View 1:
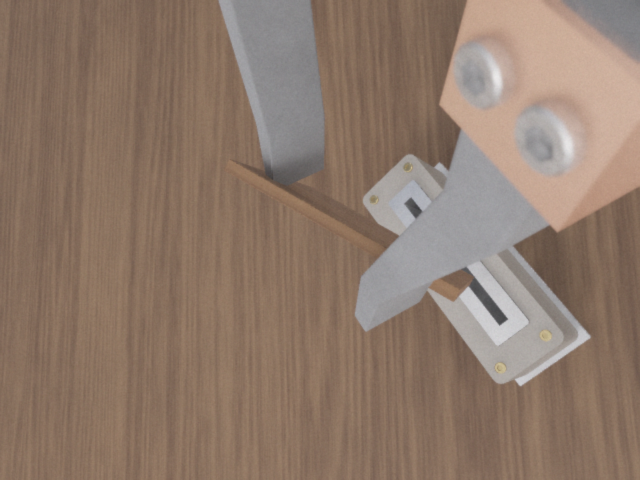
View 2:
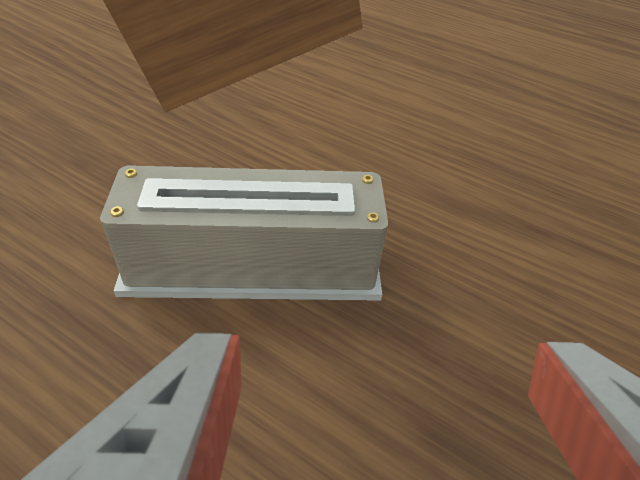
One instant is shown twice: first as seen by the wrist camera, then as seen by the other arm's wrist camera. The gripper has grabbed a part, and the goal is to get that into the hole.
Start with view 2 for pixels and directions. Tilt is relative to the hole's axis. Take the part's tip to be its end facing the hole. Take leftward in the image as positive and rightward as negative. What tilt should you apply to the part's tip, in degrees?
15°

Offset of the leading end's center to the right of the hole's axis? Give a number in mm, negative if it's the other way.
7

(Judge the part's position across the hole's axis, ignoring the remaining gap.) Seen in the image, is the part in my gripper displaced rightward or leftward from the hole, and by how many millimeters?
Rightward, 7 mm

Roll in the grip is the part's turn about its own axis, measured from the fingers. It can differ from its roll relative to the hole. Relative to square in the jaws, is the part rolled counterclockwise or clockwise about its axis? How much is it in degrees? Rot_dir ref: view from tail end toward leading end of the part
22 deg counterclockwise

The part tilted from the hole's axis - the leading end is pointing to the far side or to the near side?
far side

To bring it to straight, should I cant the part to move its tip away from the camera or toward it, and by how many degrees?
Tip toward the camera, 7°

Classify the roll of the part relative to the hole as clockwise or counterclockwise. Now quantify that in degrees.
21 deg counterclockwise

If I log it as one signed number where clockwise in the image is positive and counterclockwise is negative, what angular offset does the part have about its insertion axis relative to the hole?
-21°

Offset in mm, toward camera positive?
-2 mm

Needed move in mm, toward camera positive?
2 mm

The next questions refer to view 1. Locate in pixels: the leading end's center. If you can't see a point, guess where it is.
[387, 233]

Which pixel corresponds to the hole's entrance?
[452, 257]

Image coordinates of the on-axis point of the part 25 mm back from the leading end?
[371, 231]

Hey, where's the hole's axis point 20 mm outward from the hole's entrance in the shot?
[435, 253]

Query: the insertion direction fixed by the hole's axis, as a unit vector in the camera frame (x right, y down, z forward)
[0.55, 0.12, 0.83]

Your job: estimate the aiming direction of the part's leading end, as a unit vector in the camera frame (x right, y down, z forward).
[0.32, 0.03, 0.95]

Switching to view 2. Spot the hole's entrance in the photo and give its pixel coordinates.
[248, 194]

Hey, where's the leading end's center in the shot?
[264, 67]

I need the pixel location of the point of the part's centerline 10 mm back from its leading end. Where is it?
[255, 38]

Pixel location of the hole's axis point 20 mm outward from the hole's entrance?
[245, 151]

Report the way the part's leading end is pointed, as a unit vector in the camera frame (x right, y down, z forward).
[0.18, 0.57, 0.80]

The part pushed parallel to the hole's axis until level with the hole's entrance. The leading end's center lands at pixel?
[267, 191]

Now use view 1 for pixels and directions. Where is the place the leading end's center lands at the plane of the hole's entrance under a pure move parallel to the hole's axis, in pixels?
[439, 248]

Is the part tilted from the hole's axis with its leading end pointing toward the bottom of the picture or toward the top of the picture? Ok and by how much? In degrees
1 deg up

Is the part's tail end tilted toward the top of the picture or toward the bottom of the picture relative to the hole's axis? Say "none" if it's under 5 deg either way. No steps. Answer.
none

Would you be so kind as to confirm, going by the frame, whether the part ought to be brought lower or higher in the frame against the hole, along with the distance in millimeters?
Lower, 2 mm

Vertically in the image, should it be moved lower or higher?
Lower
